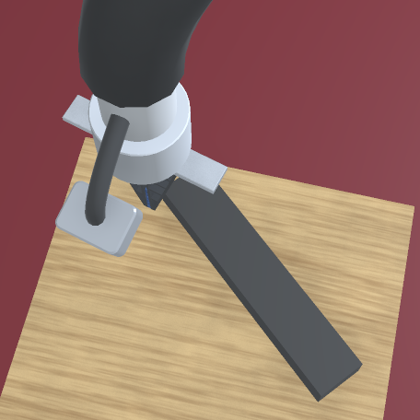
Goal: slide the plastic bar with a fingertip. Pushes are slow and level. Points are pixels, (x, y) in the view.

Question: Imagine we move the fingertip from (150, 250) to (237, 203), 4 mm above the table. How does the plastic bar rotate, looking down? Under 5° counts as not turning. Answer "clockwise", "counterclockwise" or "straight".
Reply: clockwise
